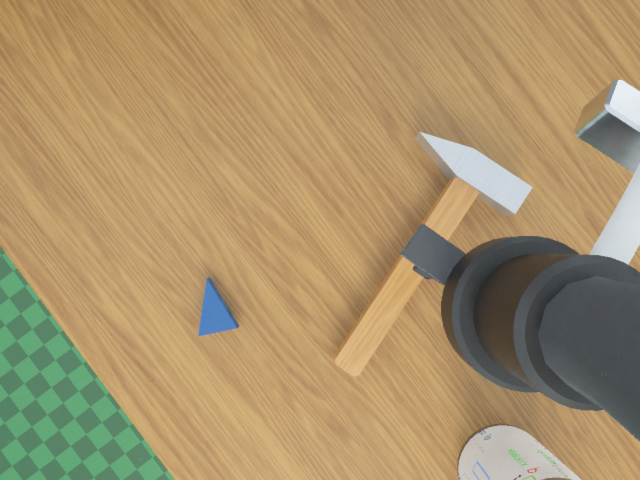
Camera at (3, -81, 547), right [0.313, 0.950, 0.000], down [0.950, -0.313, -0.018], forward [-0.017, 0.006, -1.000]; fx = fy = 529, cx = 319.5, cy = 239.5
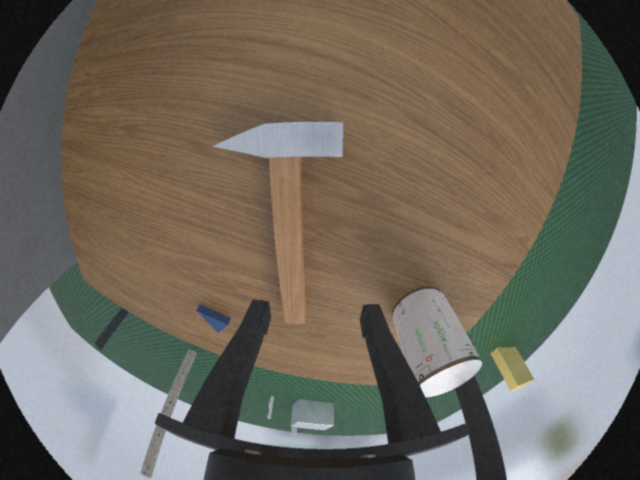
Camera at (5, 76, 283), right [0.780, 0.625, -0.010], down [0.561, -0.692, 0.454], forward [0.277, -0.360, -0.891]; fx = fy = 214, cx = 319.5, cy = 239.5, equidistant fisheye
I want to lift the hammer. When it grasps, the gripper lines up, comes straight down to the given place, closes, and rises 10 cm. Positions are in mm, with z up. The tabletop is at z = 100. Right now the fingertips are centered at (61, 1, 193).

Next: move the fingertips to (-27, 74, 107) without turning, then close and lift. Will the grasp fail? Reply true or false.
true

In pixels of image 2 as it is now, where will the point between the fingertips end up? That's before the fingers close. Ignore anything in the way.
(287, 117)

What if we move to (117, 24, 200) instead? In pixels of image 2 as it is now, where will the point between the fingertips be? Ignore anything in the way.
(405, 333)

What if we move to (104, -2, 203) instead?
(363, 349)

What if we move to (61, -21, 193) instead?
(294, 329)

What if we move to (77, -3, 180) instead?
(331, 311)
